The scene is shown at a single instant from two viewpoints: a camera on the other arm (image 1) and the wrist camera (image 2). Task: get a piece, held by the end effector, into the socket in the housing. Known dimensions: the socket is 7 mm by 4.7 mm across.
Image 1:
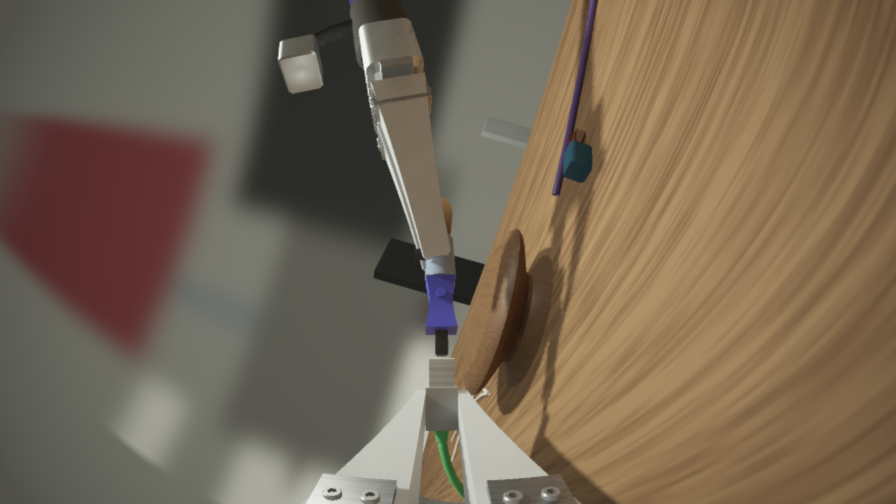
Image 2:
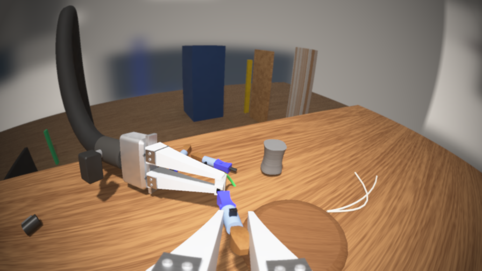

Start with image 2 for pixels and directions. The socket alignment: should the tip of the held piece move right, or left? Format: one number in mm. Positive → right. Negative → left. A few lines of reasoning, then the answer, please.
Leading end at [221, 192], socket at [218, 191]
Gap along the axis ≈ 1.3 mm
Pushed straight in, it lands at [221, 191]
Its miss has a component of 2.9 px right
Scale that way ≈ 0.92 px/mm
Offset = 2.9 / 0.92 = 3.2 mm
Answer: -3.2

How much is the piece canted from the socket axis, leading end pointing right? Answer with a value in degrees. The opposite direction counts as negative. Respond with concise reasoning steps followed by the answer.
Leading end at [221, 192]
50 mm back along its center line: [231, 218]
If it were straight, that would be at [215, 218]
The difference has a component of 15.5 px right
At about 1.16 px/mm, that's 15.5 / 1.16 = 13.4 mm
Its rear end leans asin(13.4 / 50) = 16° that way, so its leading end points left
Answer: -16

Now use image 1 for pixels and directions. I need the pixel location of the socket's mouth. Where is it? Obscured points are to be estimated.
[441, 358]

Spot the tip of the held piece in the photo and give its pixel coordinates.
[441, 355]

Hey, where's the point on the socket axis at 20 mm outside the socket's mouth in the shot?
[441, 314]

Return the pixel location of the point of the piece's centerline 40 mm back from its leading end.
[440, 279]

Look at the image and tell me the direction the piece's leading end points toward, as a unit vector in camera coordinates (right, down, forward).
[0.02, 0.85, -0.52]

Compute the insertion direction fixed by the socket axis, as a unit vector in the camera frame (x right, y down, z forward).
[0.00, 0.96, -0.27]

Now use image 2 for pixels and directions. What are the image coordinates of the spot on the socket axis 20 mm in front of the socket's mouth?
[216, 200]

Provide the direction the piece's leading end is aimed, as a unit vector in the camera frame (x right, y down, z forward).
[-0.25, -0.22, 0.94]

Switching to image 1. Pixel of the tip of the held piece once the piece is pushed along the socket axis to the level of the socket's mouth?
[441, 357]
